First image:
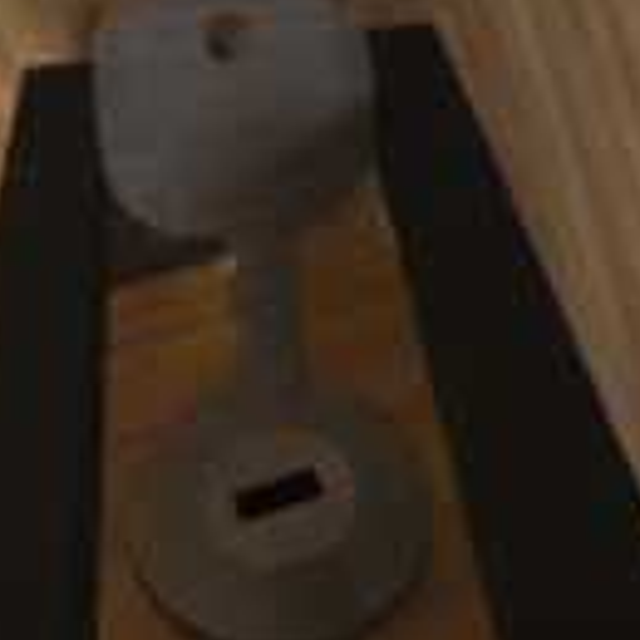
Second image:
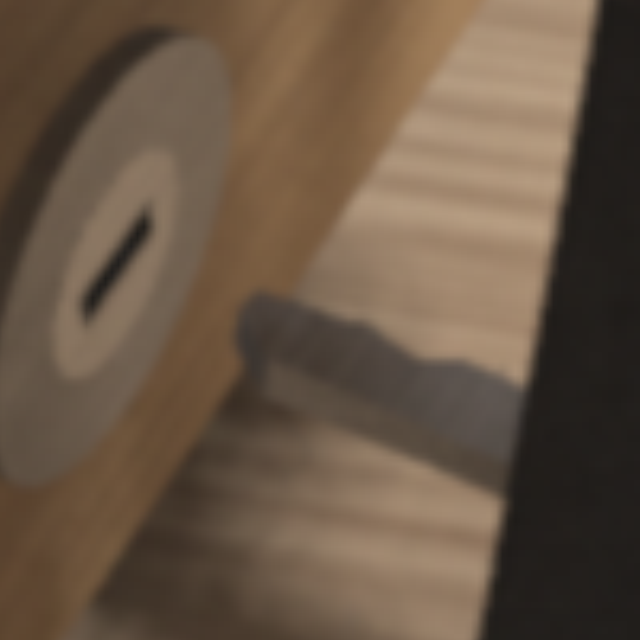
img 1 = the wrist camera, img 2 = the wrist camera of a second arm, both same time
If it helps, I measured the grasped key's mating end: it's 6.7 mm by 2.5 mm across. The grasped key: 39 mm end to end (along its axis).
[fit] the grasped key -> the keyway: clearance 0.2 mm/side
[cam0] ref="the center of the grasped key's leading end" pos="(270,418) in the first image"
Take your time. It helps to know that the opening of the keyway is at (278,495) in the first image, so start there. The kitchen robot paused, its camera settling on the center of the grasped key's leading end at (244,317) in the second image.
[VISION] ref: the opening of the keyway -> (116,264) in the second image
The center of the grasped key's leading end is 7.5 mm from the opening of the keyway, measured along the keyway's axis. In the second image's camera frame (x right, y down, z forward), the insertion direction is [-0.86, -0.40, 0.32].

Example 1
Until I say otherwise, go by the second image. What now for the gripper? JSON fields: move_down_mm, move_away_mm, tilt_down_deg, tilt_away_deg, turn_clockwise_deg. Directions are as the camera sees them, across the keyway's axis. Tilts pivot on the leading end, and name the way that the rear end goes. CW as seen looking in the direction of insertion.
{"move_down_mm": 0.0, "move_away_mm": 0.0, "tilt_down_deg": 0, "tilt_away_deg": 0, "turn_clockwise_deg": -14}
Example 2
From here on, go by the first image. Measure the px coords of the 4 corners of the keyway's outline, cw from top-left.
(230,494), (314,466), (326,496), (241,525)
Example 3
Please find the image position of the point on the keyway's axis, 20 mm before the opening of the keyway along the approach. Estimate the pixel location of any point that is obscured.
(255,284)
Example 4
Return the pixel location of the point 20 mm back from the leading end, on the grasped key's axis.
(246,201)
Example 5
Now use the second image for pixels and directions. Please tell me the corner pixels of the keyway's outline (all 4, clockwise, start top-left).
(149,197), (152,232), (83,331), (78,297)
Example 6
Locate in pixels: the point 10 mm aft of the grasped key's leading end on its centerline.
(421,392)
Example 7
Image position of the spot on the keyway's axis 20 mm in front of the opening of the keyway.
(467,412)
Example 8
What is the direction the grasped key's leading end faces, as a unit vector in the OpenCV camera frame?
[-0.86, -0.40, 0.32]
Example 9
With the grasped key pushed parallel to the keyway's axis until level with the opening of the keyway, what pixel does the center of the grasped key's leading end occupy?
(116,263)
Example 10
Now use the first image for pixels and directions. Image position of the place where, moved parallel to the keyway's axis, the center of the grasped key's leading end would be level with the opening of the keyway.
(278,495)
